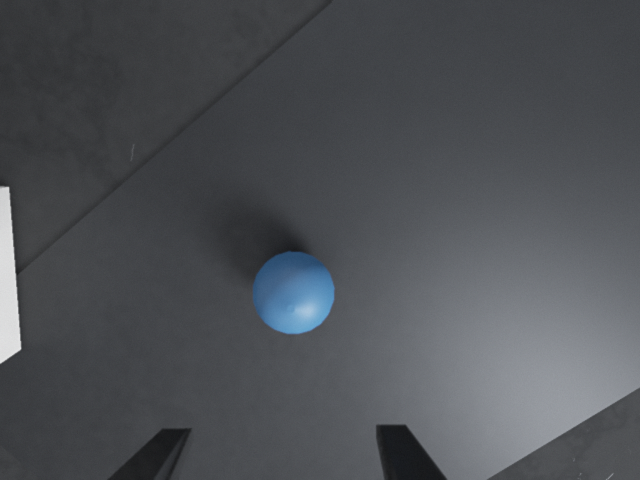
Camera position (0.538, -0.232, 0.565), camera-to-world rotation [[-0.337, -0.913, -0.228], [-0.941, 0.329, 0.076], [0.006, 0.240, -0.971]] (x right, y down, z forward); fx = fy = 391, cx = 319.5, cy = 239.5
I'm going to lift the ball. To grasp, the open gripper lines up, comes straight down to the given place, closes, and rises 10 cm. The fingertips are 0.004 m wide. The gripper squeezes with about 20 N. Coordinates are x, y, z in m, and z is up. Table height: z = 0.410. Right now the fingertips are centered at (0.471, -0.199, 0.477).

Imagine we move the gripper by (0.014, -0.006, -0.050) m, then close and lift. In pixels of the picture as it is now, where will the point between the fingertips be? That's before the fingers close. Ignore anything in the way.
(297, 303)

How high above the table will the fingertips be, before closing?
0.017 m

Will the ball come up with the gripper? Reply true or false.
true
